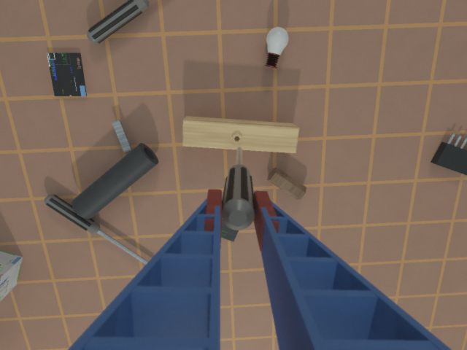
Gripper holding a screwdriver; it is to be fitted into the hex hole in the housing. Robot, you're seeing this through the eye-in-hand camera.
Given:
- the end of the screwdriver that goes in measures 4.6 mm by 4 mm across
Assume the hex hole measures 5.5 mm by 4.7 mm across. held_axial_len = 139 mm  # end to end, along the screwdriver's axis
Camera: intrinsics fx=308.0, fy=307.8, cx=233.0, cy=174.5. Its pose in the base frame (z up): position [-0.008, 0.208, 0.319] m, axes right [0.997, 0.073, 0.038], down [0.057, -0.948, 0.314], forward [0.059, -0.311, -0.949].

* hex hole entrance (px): [236, 138]
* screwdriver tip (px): [239, 149]
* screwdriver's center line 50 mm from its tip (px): [239, 163]
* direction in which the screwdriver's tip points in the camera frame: [0.02, -0.27, 0.96]

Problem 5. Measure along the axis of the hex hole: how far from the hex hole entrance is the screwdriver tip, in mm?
Hard to tell from nearly end-on: about 15 to 46 mm. A look from the side would settle it.
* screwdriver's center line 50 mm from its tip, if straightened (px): [243, 167]
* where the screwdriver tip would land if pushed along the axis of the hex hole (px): [237, 139]
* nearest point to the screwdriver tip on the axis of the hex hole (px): [239, 149]

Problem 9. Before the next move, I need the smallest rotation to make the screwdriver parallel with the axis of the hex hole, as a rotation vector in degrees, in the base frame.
[2, 4, 0]

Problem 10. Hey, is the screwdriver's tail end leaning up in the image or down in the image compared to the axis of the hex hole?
up

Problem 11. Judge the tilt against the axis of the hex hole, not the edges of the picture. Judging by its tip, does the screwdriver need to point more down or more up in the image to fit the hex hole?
up

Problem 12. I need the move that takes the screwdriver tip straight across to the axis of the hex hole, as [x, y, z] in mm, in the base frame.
[-0.1, 0.1, 0.0]

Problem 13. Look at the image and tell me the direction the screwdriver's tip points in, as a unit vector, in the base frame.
[0.07, -0.04, -1.00]

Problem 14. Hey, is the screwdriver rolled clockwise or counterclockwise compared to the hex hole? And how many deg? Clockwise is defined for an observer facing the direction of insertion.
Hard to tell from this view: somewhere between 12.0° clockwise and 37.0° counterclockwise. I'd look again from closer, or from another side.

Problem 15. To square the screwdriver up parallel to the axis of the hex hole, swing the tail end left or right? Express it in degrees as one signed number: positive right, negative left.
+3.6

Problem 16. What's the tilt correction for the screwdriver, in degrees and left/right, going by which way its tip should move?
3.6° left
